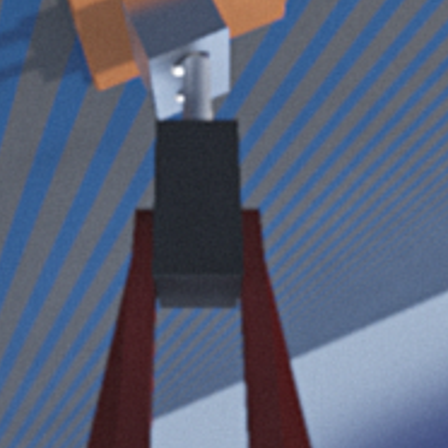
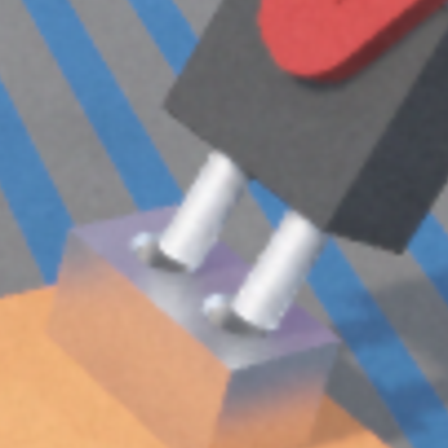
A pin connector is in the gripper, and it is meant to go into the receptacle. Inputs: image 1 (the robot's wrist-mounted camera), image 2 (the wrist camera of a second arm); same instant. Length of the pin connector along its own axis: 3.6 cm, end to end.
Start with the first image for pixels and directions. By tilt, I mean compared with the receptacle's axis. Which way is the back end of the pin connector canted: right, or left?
It's canted left.
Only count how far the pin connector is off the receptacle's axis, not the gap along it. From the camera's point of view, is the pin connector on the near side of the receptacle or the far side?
The near side.
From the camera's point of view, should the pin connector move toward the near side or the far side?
Toward the far side.
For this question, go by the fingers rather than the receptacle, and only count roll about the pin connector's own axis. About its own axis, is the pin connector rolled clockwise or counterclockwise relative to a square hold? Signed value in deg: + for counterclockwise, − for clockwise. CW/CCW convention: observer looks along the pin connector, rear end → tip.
0.0
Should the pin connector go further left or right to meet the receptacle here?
left
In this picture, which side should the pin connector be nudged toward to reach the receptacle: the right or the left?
It should be nudged toward the left.
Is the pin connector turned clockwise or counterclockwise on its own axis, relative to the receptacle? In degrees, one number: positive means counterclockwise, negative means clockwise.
-1.5
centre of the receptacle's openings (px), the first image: (191, 76)
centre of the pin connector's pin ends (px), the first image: (196, 76)
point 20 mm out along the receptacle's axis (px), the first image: (238, 179)
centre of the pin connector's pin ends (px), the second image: (215, 285)
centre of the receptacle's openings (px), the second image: (202, 282)
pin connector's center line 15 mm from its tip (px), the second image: (292, 157)
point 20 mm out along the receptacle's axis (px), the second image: (250, 111)
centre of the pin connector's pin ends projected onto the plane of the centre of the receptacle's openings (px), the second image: (212, 295)
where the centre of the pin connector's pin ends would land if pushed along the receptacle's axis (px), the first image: (193, 70)
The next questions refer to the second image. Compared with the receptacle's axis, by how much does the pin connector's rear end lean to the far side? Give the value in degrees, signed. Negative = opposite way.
17.8
